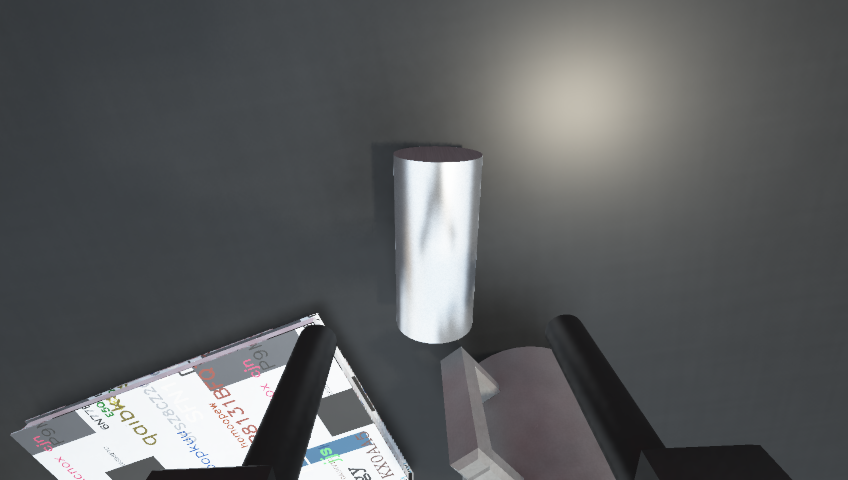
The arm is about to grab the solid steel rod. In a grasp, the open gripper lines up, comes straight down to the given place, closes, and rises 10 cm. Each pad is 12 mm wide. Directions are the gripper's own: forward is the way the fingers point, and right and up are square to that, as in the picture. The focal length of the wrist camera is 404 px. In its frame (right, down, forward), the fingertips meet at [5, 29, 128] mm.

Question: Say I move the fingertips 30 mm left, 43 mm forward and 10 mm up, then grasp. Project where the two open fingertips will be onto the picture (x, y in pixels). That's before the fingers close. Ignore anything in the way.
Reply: [278, 255] and [439, 249]

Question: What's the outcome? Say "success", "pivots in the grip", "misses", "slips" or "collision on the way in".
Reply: collision on the way in
